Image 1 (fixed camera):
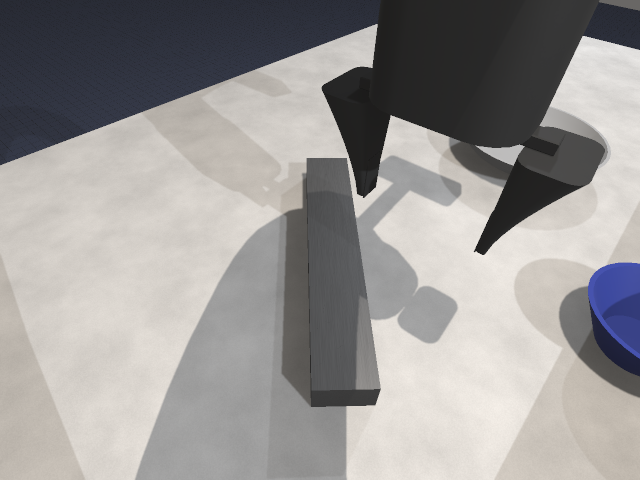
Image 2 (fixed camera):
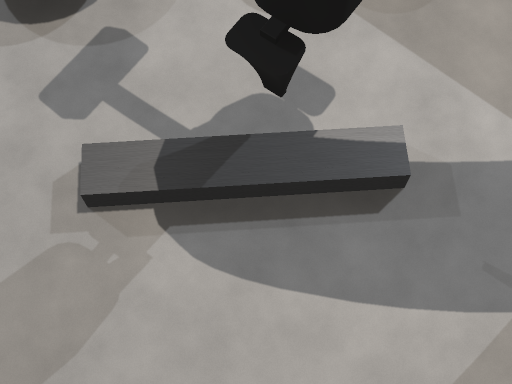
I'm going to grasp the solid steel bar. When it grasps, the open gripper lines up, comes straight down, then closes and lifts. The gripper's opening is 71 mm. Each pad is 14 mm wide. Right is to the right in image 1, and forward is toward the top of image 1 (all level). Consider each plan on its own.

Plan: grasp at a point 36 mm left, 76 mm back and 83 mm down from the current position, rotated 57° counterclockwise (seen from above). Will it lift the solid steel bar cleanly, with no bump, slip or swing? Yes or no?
No

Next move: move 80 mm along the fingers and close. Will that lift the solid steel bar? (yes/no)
no

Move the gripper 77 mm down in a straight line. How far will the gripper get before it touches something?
About 69 mm
